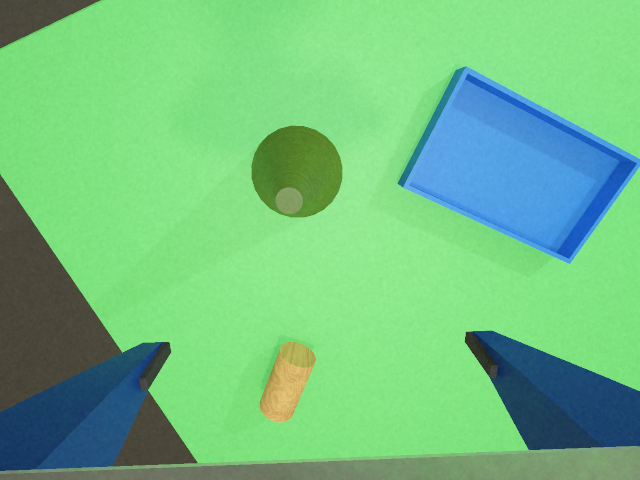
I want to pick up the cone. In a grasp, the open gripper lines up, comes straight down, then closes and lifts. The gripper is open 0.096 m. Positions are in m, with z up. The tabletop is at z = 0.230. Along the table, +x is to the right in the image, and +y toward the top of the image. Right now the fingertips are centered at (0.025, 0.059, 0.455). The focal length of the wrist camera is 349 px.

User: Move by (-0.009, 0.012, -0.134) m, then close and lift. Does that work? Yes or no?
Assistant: No
